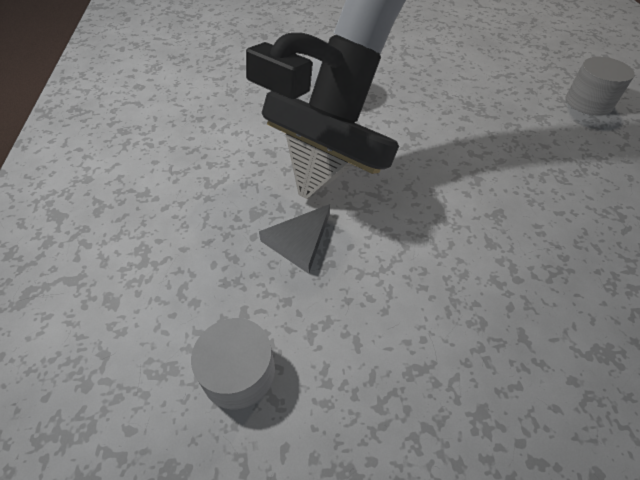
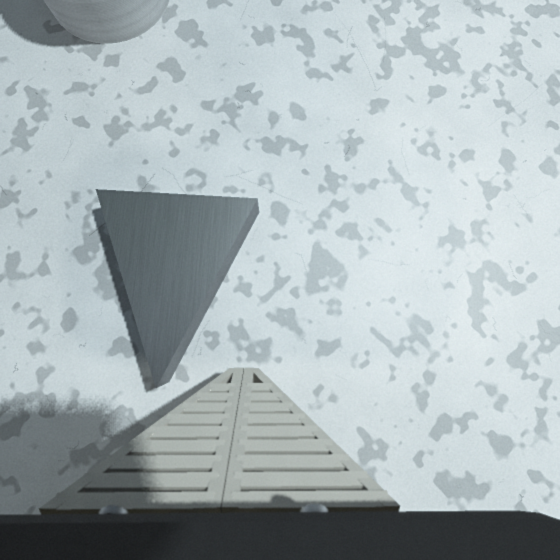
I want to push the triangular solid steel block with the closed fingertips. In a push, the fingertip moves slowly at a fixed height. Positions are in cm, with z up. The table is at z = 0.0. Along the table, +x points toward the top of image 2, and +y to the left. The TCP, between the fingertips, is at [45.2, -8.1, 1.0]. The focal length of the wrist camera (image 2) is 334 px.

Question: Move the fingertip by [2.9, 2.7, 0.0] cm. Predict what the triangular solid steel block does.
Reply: It slides, and turns clockwise by about 25° (seen from above).

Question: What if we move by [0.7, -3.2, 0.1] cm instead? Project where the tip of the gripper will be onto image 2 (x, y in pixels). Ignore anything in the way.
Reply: [339, 353]
